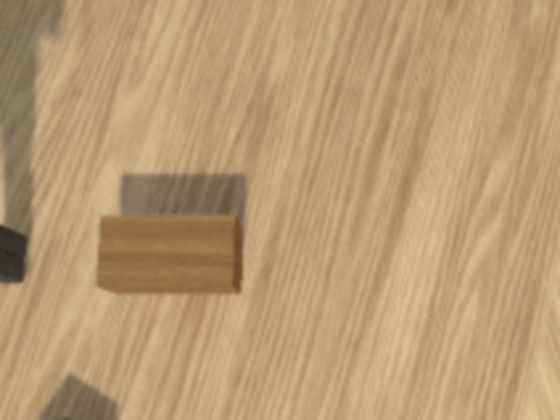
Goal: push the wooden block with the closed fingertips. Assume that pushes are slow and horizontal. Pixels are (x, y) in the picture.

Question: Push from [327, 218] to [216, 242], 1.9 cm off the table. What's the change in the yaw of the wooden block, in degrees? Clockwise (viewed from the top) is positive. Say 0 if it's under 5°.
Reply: 0
